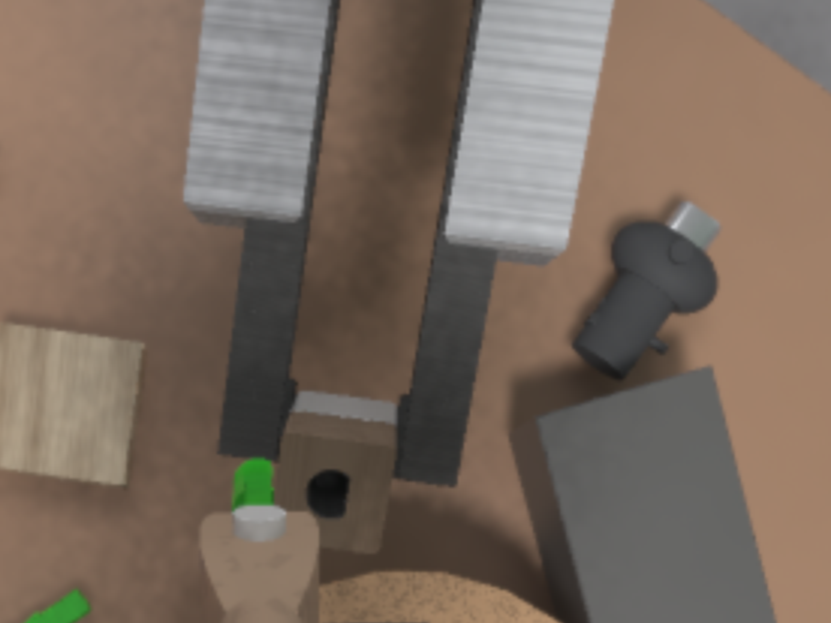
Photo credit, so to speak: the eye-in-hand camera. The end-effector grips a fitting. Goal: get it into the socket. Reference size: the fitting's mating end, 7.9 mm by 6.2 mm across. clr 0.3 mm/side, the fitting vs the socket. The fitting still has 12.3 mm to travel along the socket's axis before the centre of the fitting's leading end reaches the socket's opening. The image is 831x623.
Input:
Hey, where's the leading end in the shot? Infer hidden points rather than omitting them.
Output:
(257, 482)
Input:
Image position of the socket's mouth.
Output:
(331, 494)
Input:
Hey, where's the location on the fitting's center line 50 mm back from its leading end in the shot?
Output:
(260, 596)
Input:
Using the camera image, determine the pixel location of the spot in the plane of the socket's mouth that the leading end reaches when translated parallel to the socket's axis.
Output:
(266, 459)
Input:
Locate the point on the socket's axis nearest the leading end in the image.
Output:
(327, 519)
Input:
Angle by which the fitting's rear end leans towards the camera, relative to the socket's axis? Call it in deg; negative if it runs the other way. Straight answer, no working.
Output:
4
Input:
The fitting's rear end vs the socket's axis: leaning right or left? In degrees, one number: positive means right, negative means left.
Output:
6
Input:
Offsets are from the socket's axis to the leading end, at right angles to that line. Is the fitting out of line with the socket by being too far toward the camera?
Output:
Yes
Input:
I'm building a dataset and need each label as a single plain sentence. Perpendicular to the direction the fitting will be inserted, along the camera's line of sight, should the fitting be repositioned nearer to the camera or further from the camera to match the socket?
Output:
It should be repositioned further from the camera.
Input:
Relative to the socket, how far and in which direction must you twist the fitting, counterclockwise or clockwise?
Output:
Twist it 7° clockwise.
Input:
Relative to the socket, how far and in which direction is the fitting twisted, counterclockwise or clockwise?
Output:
It's twisted 7° counterclockwise.
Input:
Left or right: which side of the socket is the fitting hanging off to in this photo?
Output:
left
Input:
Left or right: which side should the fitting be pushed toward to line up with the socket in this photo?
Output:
right
